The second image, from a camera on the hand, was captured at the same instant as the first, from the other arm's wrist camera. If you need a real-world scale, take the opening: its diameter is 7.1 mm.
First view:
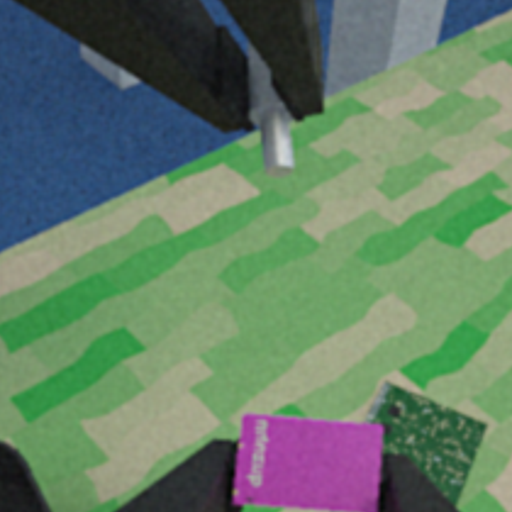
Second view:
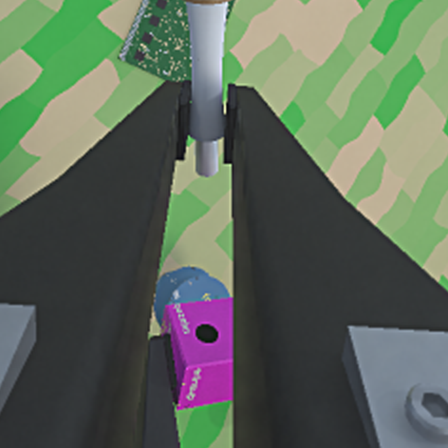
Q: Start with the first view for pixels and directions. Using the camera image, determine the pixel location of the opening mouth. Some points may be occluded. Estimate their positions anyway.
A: [296, 423]
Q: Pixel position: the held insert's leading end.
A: [279, 171]
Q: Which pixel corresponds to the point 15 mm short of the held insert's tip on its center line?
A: [272, 102]
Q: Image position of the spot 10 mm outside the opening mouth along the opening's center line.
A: [301, 371]
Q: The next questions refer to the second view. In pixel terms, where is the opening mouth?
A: [206, 333]
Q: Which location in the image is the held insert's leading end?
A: [206, 170]
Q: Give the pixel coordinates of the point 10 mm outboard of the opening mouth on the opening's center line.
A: [213, 307]
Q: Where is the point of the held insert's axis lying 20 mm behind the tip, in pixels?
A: [206, 105]
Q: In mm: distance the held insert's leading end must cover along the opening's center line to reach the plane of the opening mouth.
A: 52.8 mm
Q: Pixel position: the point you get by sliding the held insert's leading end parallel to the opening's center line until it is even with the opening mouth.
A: [175, 322]
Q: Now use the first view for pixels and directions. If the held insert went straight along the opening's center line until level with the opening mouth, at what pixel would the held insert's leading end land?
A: [255, 422]
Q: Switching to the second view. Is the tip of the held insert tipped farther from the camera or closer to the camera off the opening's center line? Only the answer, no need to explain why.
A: Farther
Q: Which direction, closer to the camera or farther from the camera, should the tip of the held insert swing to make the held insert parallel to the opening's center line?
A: Closer
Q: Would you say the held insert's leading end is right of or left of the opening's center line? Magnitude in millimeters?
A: 9.9 mm left
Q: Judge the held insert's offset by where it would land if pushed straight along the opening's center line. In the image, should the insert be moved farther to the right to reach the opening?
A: Yes
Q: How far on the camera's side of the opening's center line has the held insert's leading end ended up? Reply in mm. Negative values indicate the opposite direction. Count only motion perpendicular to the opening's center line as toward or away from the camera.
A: -1.2
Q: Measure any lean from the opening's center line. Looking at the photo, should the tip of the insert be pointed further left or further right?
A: It should be pointed further left.
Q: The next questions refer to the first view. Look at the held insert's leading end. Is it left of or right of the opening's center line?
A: Left
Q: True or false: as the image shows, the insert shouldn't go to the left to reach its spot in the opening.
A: True
